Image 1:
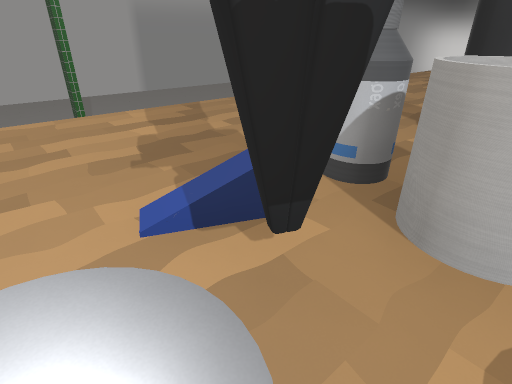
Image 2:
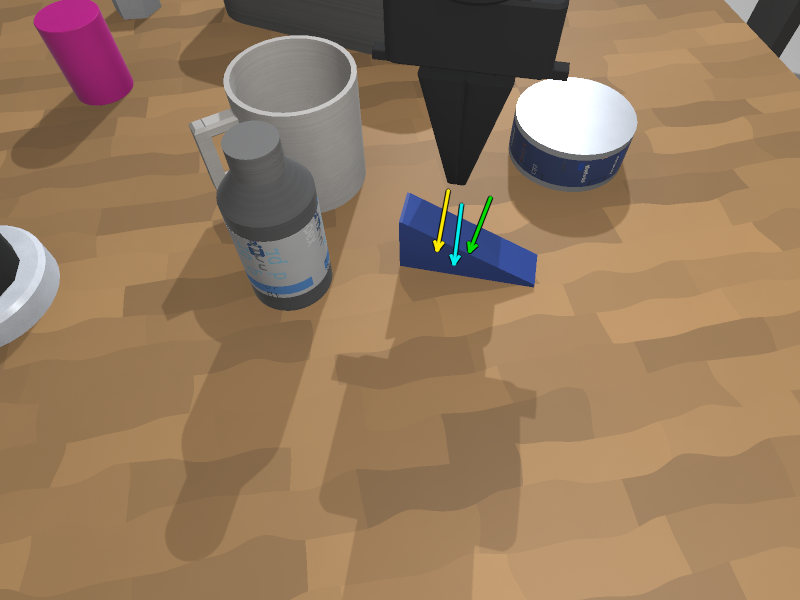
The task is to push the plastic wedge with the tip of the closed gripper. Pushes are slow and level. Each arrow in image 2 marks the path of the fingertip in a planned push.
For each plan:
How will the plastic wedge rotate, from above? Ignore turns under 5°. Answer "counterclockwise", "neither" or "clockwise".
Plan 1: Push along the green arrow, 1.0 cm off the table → clockwise
